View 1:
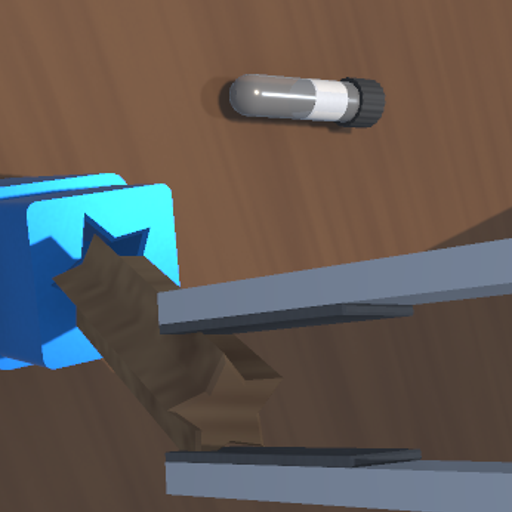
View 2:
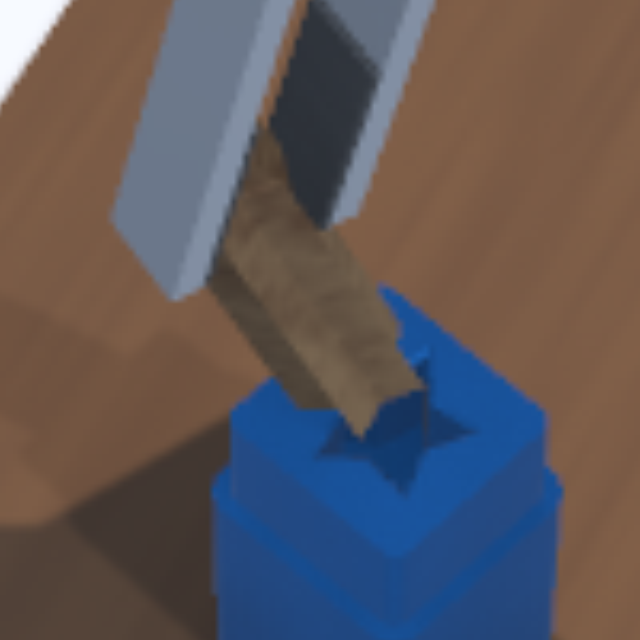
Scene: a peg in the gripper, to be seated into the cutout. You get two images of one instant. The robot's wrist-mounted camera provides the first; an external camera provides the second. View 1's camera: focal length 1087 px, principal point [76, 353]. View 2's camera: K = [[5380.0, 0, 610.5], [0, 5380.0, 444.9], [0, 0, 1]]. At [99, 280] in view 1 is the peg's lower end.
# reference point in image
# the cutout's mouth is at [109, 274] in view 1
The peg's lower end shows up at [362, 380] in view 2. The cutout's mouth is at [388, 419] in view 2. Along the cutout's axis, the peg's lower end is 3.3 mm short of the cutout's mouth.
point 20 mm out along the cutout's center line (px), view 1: [189, 282]
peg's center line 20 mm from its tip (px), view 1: [150, 333]
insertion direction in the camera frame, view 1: [-0.52, -0.11, 0.85]
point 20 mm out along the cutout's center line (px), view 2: [391, 316]
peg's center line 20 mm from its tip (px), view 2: [296, 288]
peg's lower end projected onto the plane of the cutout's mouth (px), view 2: [362, 397]
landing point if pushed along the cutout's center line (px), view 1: [87, 278]
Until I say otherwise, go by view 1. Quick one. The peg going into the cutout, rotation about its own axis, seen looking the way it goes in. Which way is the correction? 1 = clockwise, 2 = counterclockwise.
2
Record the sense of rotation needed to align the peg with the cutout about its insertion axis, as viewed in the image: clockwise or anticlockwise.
anticlockwise
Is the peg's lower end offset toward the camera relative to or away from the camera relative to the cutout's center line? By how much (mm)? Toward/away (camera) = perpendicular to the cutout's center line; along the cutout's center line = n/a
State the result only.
toward, 4 mm
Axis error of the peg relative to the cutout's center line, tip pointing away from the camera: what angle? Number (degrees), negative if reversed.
9.5
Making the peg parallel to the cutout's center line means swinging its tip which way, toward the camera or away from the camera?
toward
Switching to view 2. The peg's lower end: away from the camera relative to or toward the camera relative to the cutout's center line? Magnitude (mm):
away, 3 mm
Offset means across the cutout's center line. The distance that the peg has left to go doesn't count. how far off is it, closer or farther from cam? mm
farther, 3 mm
